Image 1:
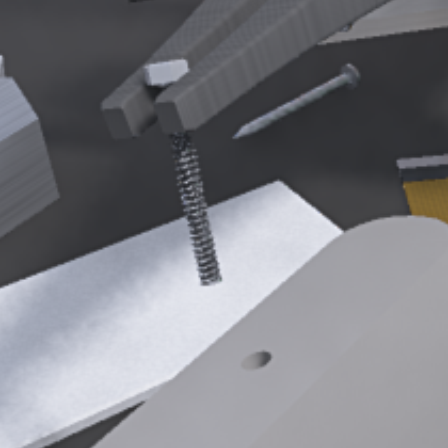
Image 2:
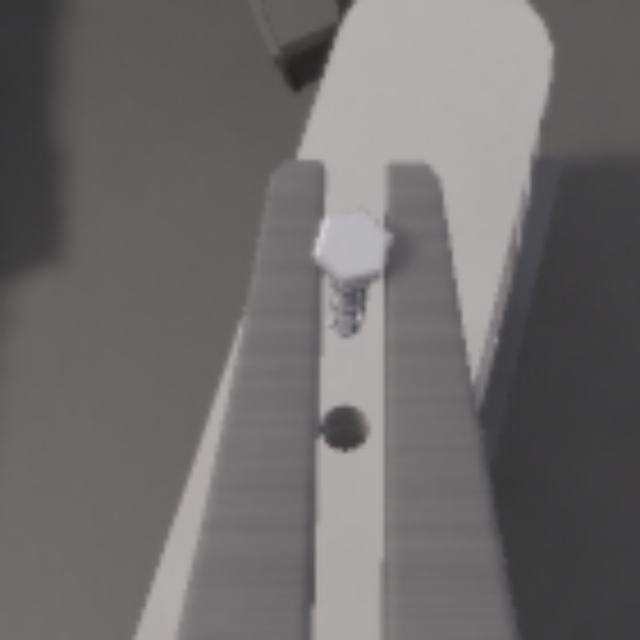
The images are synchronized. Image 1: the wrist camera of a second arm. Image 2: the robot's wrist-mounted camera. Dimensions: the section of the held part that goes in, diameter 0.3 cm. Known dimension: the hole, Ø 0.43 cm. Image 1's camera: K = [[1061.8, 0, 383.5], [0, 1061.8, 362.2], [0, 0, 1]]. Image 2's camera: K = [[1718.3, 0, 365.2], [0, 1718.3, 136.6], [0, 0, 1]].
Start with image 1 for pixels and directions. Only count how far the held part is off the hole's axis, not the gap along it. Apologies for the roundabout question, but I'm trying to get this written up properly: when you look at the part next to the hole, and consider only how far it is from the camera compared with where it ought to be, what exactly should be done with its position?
Move it farther from the camera
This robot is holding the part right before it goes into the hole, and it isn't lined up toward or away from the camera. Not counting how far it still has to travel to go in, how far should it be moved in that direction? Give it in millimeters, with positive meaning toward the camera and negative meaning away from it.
-3 mm
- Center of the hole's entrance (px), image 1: (256, 360)
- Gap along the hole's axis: 14 mm
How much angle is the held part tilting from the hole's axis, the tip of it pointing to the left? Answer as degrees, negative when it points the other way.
+9
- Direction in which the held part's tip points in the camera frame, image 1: [0.16, 0.94, 0.29]
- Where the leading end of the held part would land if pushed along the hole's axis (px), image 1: (246, 374)
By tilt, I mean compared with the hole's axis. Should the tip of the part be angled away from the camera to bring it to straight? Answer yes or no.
yes
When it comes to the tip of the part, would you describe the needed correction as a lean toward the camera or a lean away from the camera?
Away
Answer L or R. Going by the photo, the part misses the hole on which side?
L
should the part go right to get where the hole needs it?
yes
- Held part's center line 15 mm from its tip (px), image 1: (186, 163)
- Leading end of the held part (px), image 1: (211, 282)
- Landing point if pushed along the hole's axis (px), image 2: (344, 394)
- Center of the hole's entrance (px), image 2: (344, 428)
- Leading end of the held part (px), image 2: (345, 320)
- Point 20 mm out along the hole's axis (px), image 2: (345, 323)
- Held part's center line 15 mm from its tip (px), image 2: (349, 282)
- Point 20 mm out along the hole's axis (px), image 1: (207, 230)
